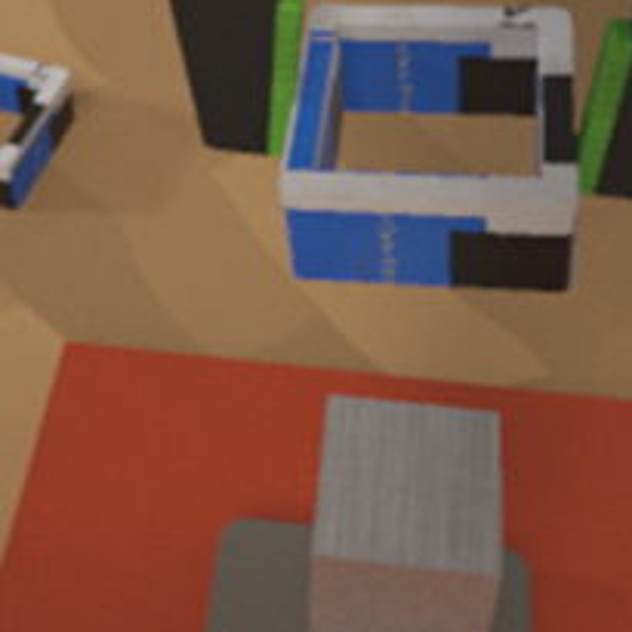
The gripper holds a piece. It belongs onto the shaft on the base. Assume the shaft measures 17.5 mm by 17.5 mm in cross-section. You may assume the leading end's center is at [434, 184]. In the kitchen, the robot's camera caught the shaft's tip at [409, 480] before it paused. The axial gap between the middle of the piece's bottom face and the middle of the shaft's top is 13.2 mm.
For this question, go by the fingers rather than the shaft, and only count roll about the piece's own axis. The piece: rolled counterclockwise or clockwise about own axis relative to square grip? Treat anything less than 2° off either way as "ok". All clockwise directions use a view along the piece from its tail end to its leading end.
ok
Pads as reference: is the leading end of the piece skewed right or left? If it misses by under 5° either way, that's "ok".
Right
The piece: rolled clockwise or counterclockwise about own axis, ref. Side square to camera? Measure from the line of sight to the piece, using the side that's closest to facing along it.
Clockwise
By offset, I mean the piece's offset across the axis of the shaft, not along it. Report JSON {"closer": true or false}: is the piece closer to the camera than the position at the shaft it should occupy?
{"closer": false}
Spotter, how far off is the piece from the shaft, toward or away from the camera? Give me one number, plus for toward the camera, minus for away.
-27 mm
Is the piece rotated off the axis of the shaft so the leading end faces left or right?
Right
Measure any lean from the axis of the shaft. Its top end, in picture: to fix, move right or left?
right
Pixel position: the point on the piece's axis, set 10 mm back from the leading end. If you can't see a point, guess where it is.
[432, 117]
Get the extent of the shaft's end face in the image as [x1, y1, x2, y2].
[311, 394, 500, 576]
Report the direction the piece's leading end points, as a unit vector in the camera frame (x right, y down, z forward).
[0.11, 0.75, 0.65]
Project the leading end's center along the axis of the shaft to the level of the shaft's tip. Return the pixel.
[425, 264]
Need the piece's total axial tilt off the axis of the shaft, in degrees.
5
